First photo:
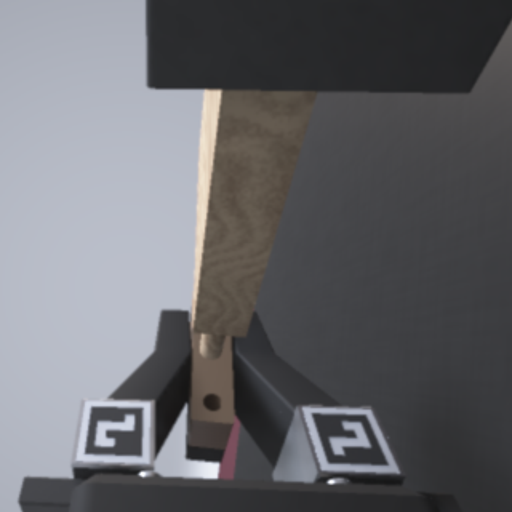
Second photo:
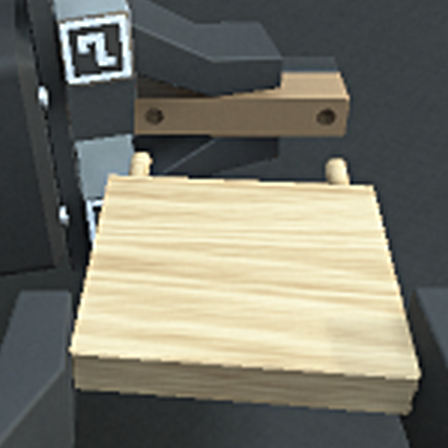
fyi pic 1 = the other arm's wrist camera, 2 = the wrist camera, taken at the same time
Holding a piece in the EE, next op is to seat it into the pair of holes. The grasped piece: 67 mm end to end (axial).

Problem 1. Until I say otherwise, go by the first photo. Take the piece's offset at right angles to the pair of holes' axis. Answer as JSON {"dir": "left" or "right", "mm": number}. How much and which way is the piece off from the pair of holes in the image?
{"dir": "left", "mm": 2.6}
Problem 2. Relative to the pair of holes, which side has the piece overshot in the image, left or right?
Left
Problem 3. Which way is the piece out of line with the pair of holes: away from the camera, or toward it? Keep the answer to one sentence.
It is out of line toward the camera.
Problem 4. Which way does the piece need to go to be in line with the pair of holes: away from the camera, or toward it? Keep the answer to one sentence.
It needs to go away from the camera.
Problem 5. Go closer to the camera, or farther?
Farther.
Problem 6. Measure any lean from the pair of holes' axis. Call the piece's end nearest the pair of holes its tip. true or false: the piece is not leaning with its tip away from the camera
false
